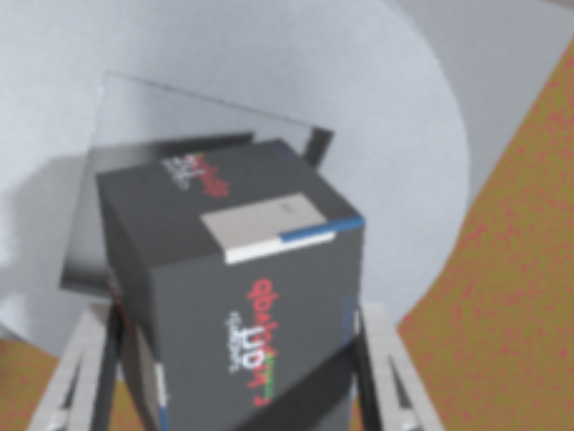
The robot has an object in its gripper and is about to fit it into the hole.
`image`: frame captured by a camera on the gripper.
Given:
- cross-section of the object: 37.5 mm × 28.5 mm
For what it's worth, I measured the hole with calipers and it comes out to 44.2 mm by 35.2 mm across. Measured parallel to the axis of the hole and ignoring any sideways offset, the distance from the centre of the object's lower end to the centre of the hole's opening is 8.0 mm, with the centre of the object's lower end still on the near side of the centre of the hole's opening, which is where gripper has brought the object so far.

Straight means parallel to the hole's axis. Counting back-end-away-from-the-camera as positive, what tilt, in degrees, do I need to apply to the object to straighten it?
9 degrees
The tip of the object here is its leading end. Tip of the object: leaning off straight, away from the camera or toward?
Away
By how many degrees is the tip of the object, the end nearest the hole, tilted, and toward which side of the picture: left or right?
21° to the left
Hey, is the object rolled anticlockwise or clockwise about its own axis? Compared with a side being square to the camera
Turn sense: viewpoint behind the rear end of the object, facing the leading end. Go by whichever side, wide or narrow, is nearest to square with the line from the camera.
clockwise
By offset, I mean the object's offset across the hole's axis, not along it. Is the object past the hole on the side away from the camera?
Yes
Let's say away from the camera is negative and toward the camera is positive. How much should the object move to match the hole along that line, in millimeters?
+2.4 mm
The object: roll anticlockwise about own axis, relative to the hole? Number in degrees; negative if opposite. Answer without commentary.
17
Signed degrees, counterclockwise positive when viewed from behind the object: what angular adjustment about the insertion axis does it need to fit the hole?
-17
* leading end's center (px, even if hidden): x=196, y=260
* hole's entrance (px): x=186, y=216
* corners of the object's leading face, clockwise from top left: x=98, y=174, x=276, y=139, x=275, y=328, x=123, y=369
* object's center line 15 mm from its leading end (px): x=231, y=313
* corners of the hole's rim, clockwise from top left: x=106, y=69, x=336, y=131, x=248, y=329, x=57, y=288
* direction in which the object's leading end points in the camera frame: [-0.37, -0.50, 0.78]
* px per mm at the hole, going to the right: 6.1
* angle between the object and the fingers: 23 degrees
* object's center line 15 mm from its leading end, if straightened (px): x=192, y=327
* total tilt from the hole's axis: 23 degrees
